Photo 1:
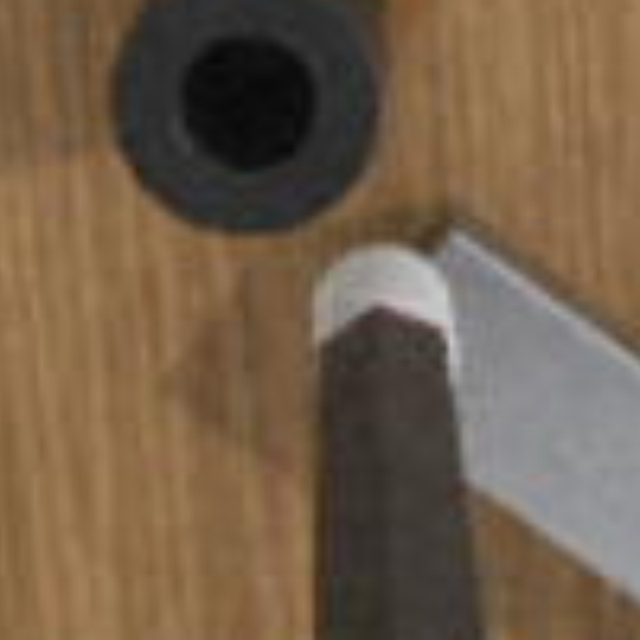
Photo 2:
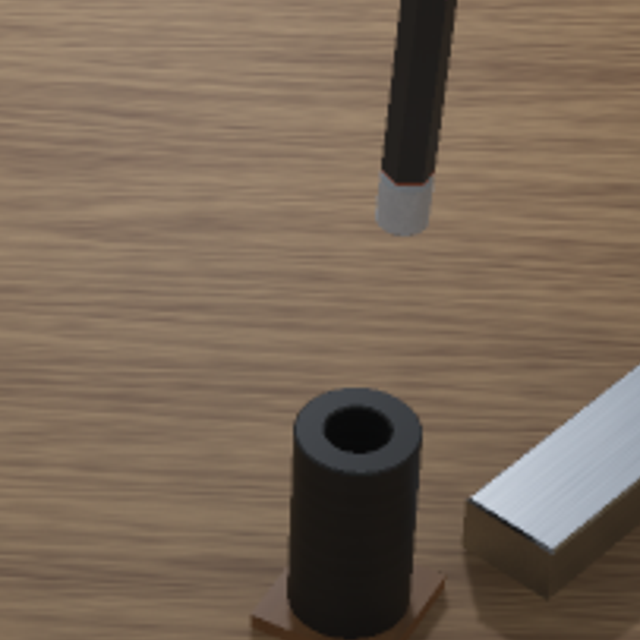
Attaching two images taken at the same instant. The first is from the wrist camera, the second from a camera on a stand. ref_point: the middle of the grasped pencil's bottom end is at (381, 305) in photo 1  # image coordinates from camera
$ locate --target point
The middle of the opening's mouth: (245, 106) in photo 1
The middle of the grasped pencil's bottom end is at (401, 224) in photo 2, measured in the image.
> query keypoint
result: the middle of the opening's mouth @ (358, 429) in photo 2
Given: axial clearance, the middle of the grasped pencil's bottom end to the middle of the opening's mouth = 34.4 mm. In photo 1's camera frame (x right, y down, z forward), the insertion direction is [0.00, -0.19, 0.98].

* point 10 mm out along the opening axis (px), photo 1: (235, 138)
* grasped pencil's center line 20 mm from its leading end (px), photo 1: (390, 441)
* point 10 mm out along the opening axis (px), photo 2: (360, 383)
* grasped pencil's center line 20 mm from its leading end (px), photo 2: (414, 120)
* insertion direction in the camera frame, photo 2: [-0.02, 0.71, 0.70]
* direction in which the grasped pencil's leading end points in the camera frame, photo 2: [-0.06, 0.73, 0.68]
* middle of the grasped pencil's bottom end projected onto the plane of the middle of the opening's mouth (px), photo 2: (390, 386)
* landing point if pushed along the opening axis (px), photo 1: (387, 163)

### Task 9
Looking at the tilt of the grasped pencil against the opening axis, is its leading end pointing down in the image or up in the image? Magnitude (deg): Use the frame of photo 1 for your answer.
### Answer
3° up

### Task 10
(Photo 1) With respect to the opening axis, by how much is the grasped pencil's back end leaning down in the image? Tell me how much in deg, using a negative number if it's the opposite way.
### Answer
3

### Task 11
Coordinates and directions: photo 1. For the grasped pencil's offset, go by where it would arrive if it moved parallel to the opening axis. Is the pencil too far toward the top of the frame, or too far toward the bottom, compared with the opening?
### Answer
Too far toward the bottom

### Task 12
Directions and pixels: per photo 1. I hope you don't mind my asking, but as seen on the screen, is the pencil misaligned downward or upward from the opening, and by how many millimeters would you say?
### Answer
Downward, 4.5 mm

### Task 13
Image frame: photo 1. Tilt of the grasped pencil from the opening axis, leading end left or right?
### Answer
left

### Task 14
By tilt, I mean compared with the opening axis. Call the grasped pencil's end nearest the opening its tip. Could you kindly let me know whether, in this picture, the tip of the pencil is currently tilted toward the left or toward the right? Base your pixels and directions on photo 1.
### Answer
The tip is tilted toward the left.

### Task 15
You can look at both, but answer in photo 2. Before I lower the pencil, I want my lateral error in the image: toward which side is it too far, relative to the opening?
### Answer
The right.

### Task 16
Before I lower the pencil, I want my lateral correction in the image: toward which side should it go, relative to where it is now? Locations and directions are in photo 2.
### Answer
The left.

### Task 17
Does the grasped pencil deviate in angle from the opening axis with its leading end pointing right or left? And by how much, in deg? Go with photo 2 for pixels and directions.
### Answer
3° left

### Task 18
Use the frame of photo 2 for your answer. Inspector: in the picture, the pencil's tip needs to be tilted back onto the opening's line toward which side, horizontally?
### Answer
Right
